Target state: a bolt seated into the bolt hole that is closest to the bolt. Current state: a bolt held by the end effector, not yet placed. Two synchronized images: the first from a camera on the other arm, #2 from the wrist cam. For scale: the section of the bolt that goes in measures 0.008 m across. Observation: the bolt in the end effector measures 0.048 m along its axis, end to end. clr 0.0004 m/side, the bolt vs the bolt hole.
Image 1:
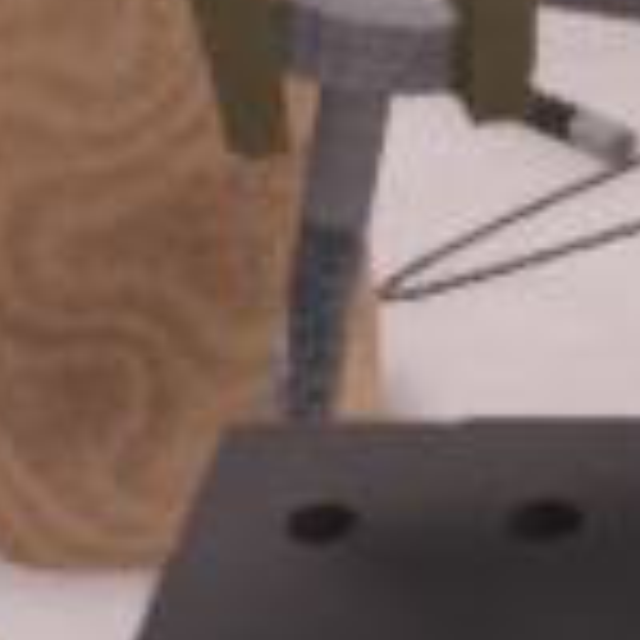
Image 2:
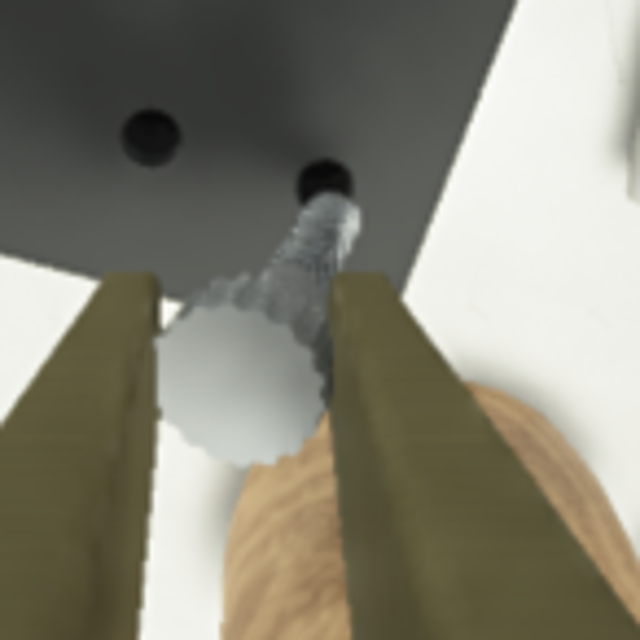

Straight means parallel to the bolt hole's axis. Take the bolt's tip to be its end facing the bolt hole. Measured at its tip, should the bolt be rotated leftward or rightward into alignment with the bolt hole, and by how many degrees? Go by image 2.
Leftward, 16°
